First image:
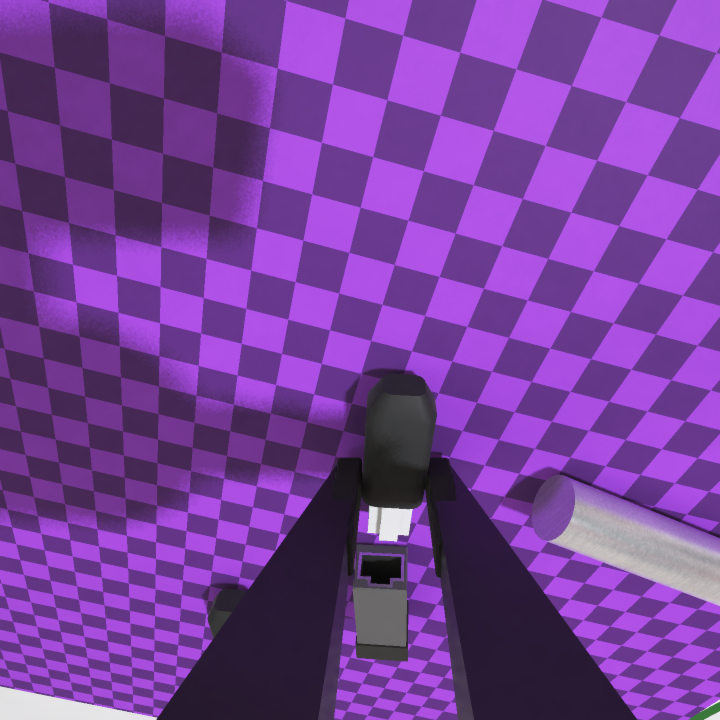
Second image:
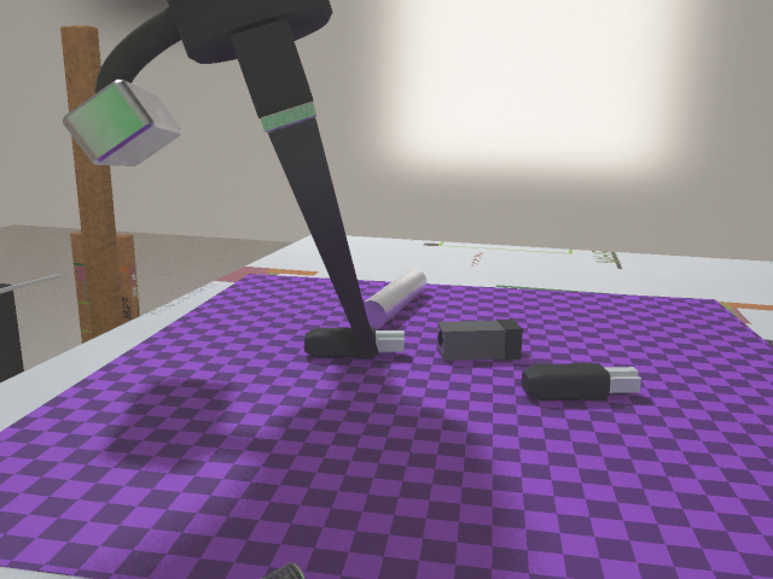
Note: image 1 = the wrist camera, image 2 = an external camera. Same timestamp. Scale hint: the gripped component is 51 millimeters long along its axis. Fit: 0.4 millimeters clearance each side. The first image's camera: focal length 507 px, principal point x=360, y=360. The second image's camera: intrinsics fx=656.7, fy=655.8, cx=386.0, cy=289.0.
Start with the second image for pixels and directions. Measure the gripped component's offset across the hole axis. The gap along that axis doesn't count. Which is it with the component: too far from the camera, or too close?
Too far from the camera, 2.5 mm.

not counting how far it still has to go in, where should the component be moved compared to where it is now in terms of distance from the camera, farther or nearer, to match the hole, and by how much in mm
nearer, 2.5 mm

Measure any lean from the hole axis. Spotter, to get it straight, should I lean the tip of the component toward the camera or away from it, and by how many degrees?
Away from the camera, 4.6°
